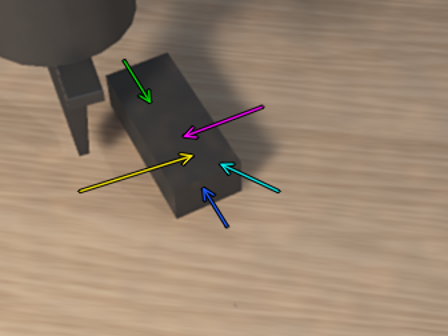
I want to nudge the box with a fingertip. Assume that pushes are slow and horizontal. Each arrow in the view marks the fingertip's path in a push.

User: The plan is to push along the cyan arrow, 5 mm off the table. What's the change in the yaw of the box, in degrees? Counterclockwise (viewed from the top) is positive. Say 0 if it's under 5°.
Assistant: -8
